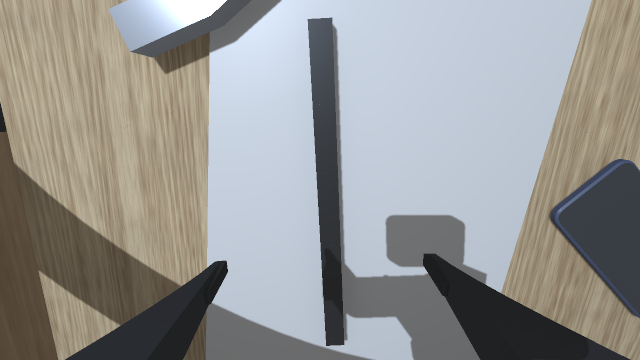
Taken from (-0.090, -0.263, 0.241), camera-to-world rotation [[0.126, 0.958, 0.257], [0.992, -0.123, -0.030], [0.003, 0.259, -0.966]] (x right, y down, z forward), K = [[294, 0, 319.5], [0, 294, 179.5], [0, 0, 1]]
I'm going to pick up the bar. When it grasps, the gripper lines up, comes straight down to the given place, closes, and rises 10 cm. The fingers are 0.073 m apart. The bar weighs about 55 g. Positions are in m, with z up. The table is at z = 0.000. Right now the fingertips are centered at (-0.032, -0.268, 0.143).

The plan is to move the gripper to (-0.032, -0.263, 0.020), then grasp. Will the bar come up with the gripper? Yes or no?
No
